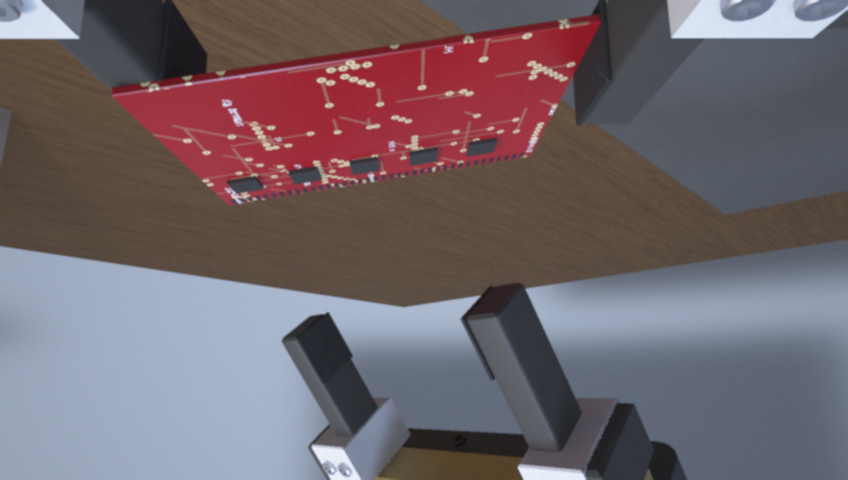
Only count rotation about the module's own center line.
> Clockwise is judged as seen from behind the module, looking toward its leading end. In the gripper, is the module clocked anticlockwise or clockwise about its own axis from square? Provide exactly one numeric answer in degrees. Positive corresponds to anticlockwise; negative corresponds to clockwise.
9.5

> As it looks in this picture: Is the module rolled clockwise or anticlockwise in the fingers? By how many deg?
Anticlockwise, 9.5°

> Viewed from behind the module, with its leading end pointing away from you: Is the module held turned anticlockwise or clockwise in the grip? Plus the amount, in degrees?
Anticlockwise, 9.5°
